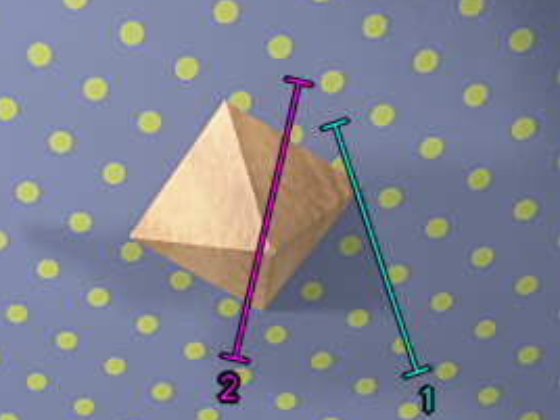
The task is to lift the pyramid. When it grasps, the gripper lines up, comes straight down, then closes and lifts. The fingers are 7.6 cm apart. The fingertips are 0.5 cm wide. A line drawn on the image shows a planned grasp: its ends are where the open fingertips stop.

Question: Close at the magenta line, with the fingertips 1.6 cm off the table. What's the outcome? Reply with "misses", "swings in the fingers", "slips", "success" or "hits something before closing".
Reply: slips
